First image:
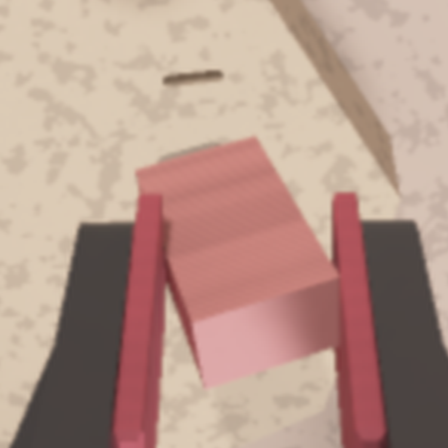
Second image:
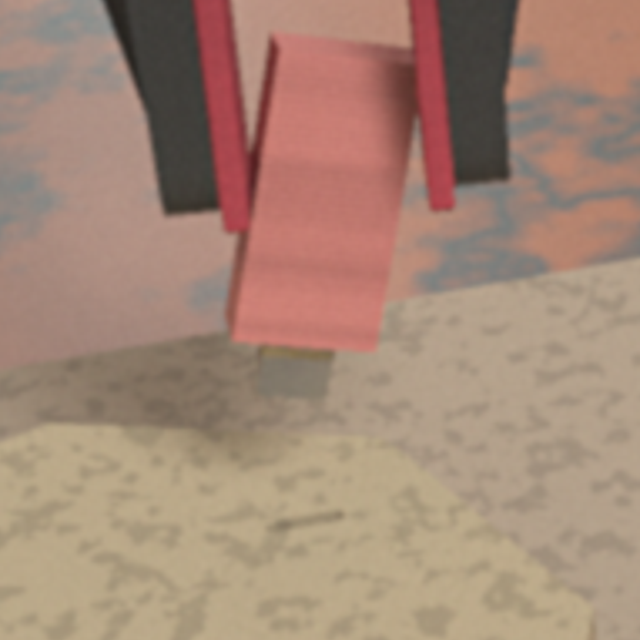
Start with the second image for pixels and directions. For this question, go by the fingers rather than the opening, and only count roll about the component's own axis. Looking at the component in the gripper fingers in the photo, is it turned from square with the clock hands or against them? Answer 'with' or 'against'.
against
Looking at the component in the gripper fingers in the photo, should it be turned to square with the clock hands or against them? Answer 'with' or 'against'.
with
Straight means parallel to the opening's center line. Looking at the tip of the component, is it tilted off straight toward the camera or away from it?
Toward
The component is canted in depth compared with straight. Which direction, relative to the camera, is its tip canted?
Toward the camera
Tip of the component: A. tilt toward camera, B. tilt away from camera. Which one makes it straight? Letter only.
B
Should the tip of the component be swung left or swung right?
It should be swung right.
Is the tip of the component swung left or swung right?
It's swung left.
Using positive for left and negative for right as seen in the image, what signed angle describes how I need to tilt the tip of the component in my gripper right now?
-15°
